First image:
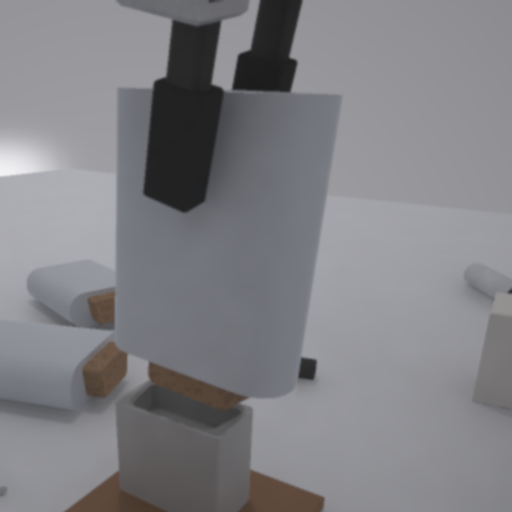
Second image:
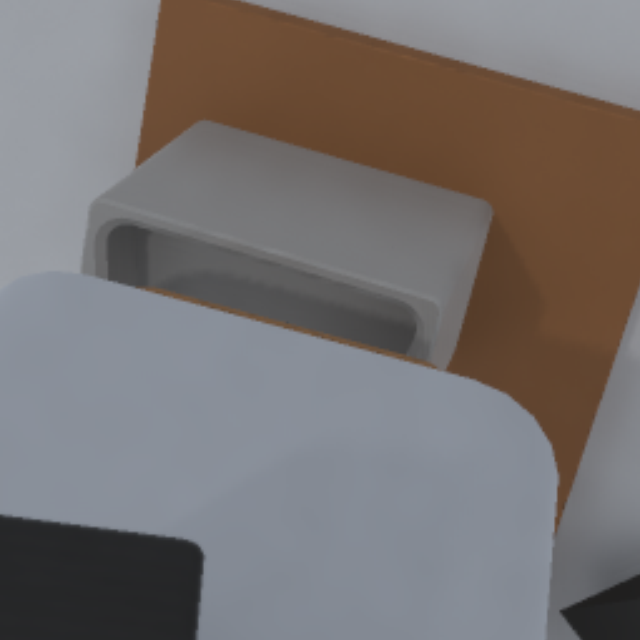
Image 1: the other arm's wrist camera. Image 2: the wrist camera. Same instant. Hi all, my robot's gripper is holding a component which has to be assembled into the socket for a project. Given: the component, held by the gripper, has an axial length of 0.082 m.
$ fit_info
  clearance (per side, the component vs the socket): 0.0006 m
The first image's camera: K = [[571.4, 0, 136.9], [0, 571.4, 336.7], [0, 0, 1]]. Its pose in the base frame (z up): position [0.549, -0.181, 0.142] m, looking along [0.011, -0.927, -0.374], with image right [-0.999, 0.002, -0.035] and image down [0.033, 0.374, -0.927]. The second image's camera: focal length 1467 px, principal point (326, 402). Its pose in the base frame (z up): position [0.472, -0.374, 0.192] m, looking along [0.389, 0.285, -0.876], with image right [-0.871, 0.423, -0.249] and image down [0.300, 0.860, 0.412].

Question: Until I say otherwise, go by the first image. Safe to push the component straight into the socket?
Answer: No. Tilt the component's back end 4° to the left and 2° away from the viewer, pivoting on its tip. Shift the component 4.7 mm to the left and 3.5 mm away from the viewer. Then push it straight in.
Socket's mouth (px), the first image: (182, 404)
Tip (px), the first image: (197, 385)
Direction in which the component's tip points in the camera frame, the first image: [-0.02, 0.91, 0.41]
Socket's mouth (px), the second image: (246, 340)
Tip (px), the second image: (275, 390)
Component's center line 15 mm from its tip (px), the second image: (241, 460)
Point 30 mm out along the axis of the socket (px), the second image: (144, 468)
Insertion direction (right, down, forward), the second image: [0.25, -0.41, 0.88]
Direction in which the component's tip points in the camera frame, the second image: [0.18, -0.43, 0.88]
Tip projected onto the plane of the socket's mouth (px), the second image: (297, 359)
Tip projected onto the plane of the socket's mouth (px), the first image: (197, 409)

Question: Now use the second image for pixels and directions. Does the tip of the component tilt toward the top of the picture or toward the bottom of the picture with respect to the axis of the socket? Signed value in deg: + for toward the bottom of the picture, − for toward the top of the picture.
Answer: -1
